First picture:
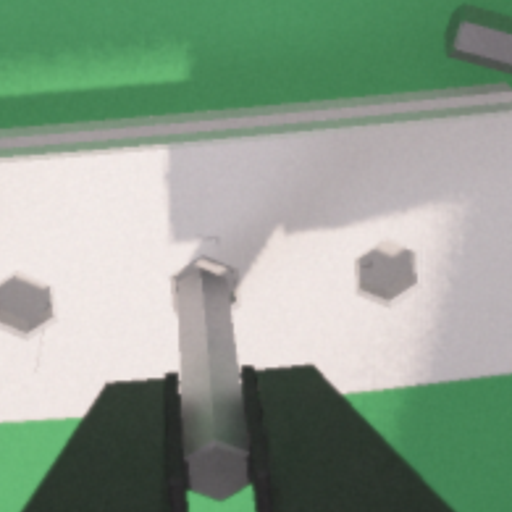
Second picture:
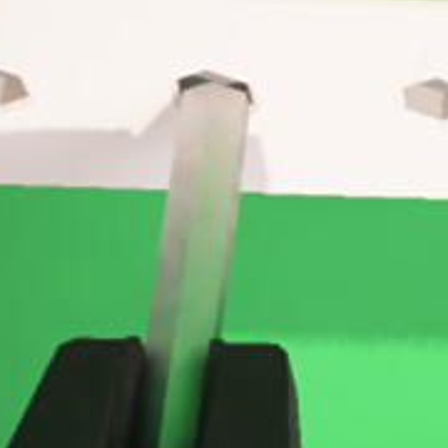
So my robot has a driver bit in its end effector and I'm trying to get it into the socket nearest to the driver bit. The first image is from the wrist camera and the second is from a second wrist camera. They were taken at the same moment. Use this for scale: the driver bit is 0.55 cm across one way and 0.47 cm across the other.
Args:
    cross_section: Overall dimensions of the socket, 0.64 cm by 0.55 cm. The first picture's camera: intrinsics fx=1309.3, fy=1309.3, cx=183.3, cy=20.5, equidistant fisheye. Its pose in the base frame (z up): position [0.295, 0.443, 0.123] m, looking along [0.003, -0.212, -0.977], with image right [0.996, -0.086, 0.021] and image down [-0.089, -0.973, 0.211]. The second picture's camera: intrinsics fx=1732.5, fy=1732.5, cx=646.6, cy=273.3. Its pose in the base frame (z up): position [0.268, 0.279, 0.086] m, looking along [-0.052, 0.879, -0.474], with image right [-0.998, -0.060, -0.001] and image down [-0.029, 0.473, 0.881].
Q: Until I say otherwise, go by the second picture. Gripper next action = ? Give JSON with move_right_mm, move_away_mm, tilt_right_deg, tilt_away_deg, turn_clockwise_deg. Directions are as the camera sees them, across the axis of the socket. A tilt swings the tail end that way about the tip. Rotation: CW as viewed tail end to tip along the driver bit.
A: {"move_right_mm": -0.3, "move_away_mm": 0.1, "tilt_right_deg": 0, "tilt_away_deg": 0, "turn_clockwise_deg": 0}
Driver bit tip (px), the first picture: [202, 292]
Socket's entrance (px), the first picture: [205, 291]
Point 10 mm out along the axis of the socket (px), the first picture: [210, 337]
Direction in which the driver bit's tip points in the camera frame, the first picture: [-0.02, -0.21, 0.98]
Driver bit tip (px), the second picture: [217, 98]
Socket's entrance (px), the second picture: [214, 96]
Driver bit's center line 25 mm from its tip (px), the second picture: [176, 391]
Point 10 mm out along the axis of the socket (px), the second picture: [198, 207]
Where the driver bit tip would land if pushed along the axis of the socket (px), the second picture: [217, 96]
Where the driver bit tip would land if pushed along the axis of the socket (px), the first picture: [202, 291]
